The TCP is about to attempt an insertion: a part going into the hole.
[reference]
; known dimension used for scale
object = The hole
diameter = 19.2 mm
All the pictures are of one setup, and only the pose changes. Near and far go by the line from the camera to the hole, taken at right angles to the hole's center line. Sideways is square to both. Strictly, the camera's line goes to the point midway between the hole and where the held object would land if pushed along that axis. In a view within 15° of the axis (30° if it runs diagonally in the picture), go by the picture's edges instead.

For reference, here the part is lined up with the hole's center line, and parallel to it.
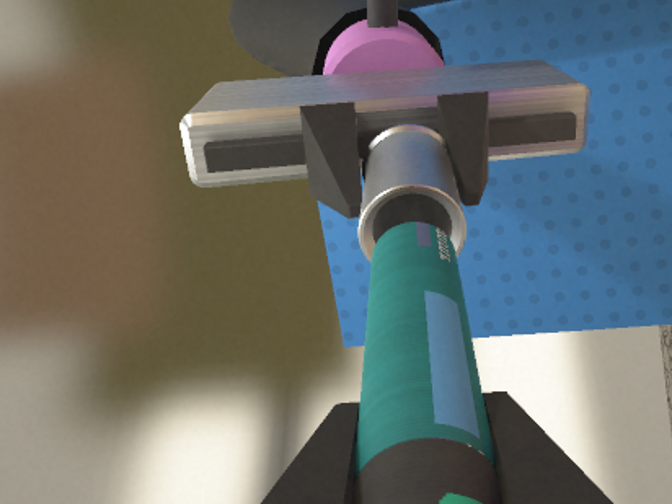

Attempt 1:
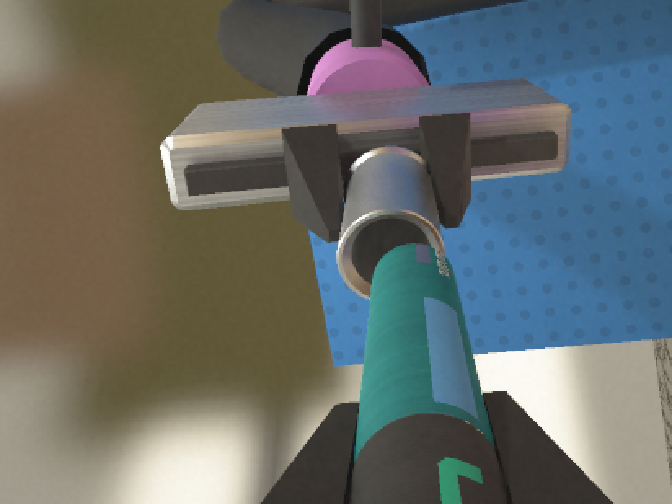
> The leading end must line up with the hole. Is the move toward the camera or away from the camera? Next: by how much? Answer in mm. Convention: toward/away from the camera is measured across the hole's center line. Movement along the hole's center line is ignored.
Toward, 0.7 mm
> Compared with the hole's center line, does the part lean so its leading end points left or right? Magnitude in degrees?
Right, 1°

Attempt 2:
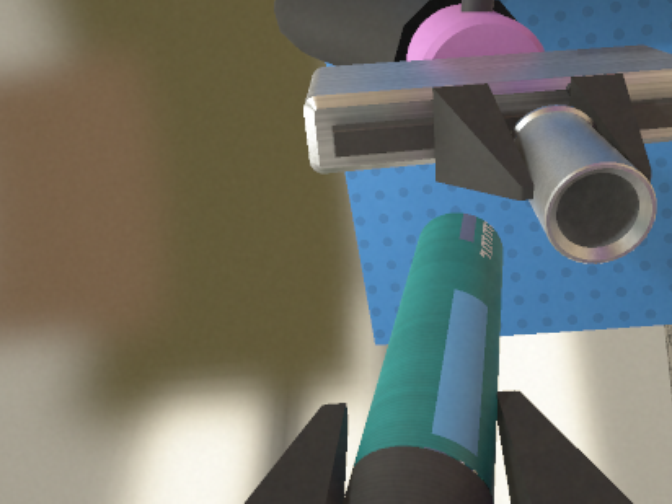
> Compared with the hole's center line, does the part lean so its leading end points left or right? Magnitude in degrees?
Right, 13°

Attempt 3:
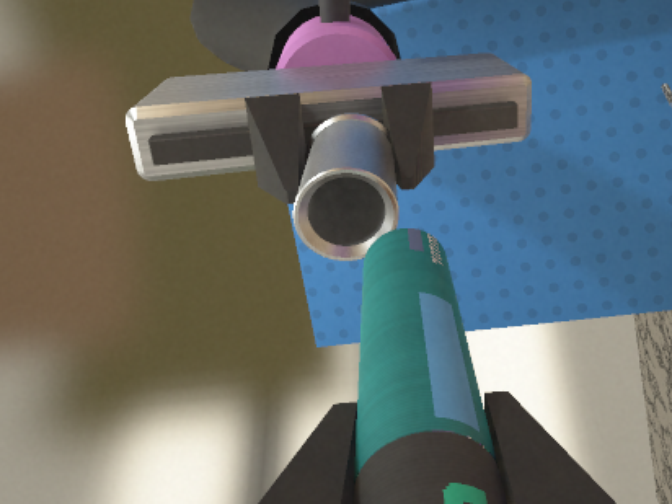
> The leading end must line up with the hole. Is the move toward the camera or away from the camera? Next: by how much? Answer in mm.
Toward, 3.1 mm
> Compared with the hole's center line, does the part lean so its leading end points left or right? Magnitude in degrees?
0°

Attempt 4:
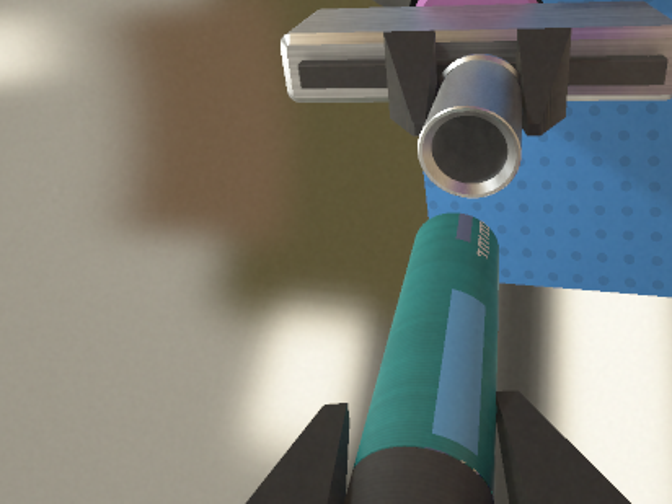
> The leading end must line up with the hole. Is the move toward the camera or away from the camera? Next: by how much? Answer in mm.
Toward, 10.7 mm
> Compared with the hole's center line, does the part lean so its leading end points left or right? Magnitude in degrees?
Left, 2°

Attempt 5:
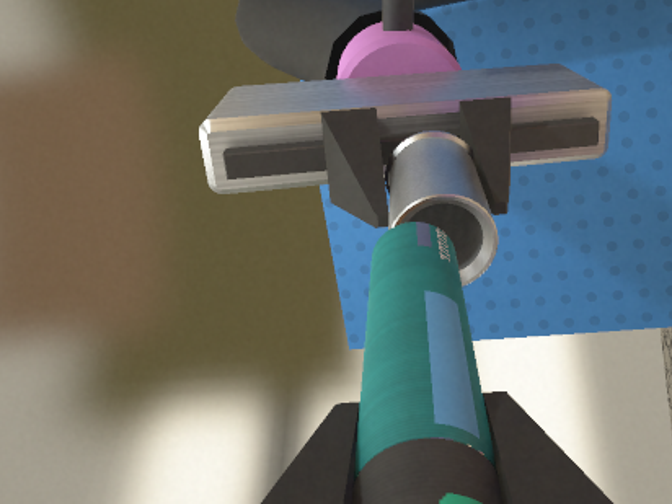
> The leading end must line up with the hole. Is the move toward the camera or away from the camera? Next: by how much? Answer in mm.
Away, 1.7 mm
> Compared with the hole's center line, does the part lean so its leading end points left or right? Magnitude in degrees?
0°

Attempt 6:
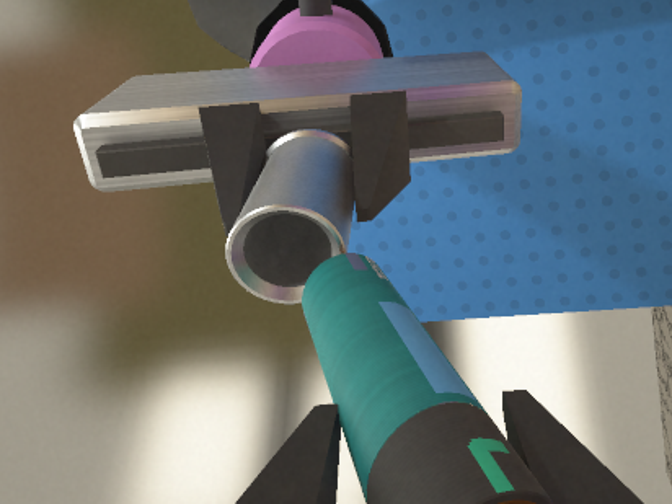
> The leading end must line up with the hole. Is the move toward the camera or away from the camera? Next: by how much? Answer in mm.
Toward, 3.9 mm
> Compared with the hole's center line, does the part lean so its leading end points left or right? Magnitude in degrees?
Left, 15°

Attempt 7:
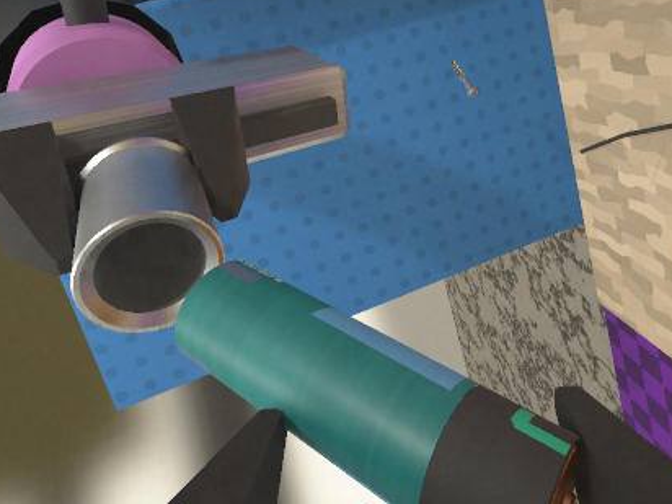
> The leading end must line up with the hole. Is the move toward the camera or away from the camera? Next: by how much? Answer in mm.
Toward, 5.3 mm
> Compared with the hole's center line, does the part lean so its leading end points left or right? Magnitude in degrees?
Left, 27°
